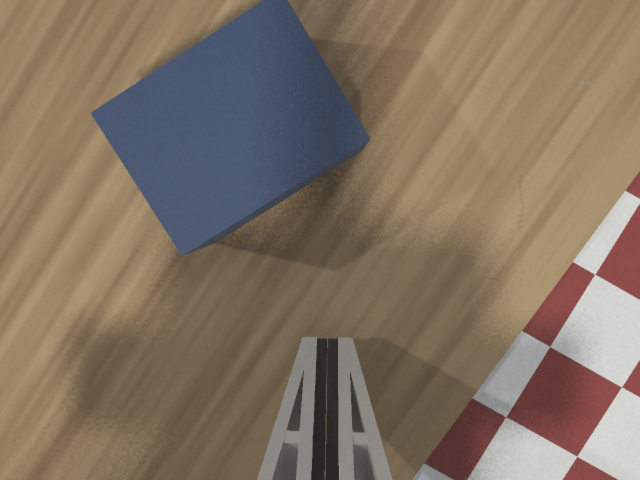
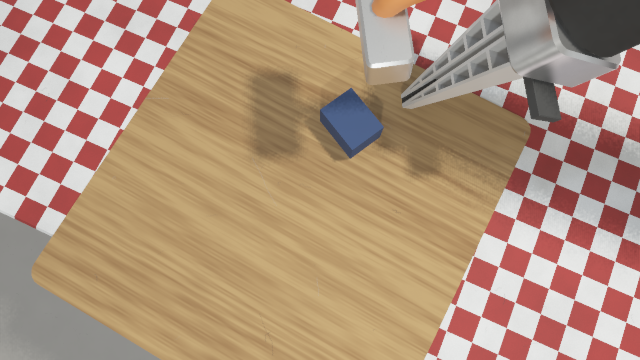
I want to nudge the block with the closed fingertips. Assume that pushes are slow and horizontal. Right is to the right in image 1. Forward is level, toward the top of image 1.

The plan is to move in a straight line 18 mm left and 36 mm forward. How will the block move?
It slides, and turns clockwise by about 20° (seen from above).

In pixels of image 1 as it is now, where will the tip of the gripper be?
(245, 190)

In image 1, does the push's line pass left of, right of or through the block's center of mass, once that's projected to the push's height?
Left of it
